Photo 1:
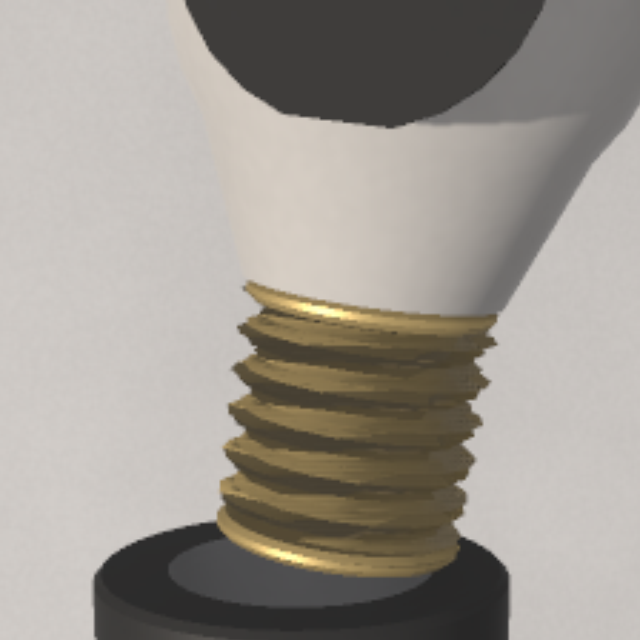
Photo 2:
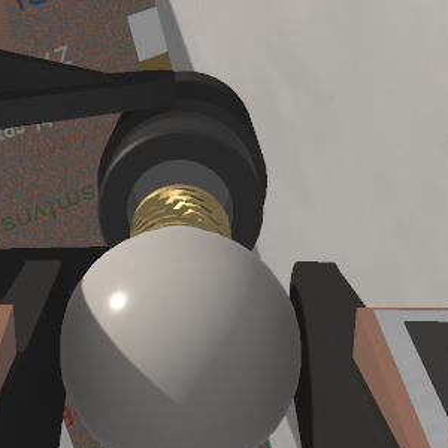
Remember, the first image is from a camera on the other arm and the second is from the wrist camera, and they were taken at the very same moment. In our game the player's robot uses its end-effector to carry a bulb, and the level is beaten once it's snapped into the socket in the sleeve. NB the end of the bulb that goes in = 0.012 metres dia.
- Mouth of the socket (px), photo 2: x=179, y=211
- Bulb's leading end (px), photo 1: x=335, y=541

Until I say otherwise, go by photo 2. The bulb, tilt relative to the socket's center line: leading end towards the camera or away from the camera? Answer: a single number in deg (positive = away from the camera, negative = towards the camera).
-8
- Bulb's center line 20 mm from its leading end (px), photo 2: x=179, y=315
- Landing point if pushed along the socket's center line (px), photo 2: x=180, y=225
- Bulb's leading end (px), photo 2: x=180, y=228
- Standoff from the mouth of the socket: 1.3 mm
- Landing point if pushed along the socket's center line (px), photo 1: x=335, y=566

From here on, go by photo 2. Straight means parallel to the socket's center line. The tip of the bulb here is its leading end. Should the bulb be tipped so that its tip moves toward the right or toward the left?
Its tip should move toward the right.
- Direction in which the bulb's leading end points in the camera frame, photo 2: [0.05, -0.35, 0.94]
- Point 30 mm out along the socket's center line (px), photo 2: x=173, y=306
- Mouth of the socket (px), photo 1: x=299, y=566
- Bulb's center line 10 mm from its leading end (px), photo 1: x=366, y=333

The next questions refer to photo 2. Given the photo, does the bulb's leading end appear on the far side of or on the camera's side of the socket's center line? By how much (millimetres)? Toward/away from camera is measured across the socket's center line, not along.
Far side, 1.7 mm

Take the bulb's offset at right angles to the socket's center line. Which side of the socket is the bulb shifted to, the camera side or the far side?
The far side, 1.7 mm.
